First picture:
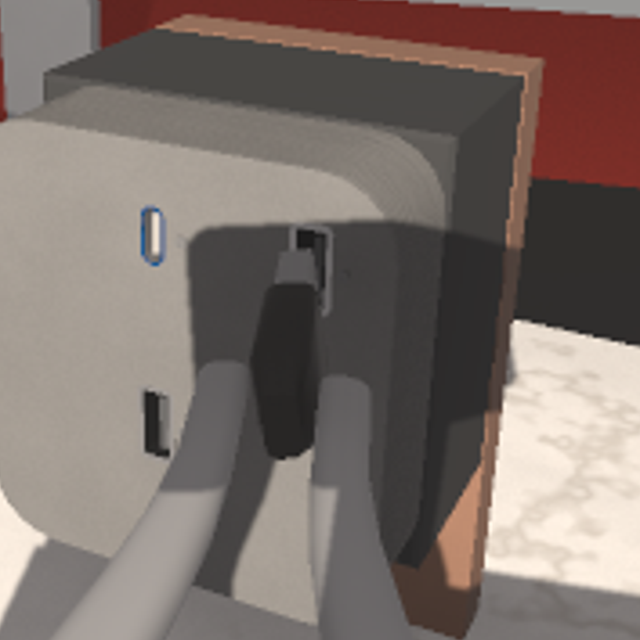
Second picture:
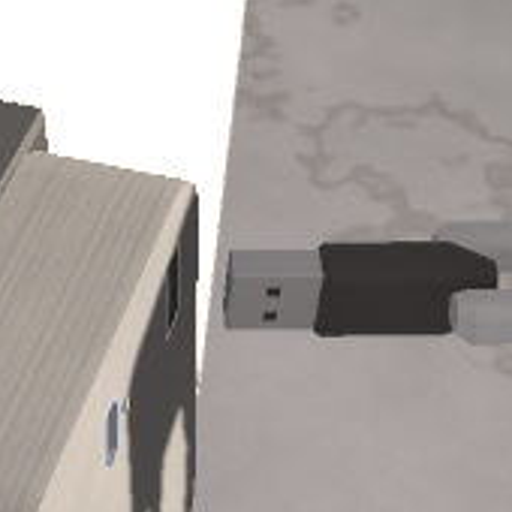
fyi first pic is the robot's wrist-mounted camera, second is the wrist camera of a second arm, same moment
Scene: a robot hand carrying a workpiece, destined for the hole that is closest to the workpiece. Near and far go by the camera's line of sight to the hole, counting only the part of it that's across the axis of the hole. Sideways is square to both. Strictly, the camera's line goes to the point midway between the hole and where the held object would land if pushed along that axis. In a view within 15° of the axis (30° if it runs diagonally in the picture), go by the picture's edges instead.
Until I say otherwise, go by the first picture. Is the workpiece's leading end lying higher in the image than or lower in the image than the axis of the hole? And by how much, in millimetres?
1.2 mm lower

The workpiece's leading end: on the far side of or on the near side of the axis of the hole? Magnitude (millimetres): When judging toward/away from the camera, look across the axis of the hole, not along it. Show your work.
The first picture: tip at (302, 287), hole at (310, 269)
The second picture: tip at (227, 290), hole at (172, 290)
Let g be the gap along the axis, d the offset away from the first picture's camera, and s the offset downward in the first picture
s ≈ 1.2 mm
In the first picture it looks 2.6 mm out along the axis: 0.54 g + 0.84 d - 0.01 s = 2.6
In the second picture it looks 7.1 mm out along the axis: 0.98 g + 0.02 d + 0.2 s = 7.1
Solving: g = 7.0 mm, d = -1.4 mm
Final answer: 1.4 mm to the near side

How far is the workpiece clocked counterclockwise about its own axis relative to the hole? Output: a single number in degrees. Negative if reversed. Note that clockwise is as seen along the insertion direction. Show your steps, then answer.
Across its tip, its midline runs from (286, 289) to (318, 286)
Matched to the hole, that would run from (286, 287) to (318, 288)
So it's rolled about 9° counterclockwise
Final answer: 9

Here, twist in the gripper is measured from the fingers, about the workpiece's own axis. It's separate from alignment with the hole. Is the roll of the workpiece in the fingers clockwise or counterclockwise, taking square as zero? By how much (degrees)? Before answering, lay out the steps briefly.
Across its tip, its midline runs from (286, 289) to (318, 286)
Square in the fingers, that would run from (286, 285) to (318, 289)
So it's rolled about 14° counterclockwise
Final answer: 14° counterclockwise

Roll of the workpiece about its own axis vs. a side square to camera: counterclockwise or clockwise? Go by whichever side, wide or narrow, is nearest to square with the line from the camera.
Counterclockwise

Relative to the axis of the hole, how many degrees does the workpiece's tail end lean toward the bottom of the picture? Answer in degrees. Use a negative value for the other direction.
17

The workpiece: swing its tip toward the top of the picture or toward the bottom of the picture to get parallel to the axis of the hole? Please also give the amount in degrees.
17° down

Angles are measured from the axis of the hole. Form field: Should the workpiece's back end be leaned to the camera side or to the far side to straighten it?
The back end should be leaned 12° to the far side.

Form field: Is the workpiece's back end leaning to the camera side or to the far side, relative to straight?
The back end leans 12° to the camera side.
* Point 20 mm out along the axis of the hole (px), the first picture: (249, 323)
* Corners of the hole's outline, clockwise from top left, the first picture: (296, 227), (327, 233), (323, 310), (294, 303)
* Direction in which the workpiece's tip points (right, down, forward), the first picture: [0.11, -0.45, 0.88]
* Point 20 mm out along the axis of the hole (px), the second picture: (319, 322)
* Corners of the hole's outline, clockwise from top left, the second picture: (177, 245), (177, 311), (167, 335), (167, 268)
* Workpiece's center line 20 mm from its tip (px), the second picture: (377, 289)
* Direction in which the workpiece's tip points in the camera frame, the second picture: [-1.00, 0.01, 0.00]
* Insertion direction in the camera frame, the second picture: [-0.94, -0.17, 0.29]
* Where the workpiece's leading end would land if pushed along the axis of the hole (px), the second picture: (176, 279)
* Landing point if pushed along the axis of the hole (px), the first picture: (322, 269)

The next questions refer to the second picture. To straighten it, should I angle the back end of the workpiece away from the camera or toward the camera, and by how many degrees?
Toward the camera, 16 degrees
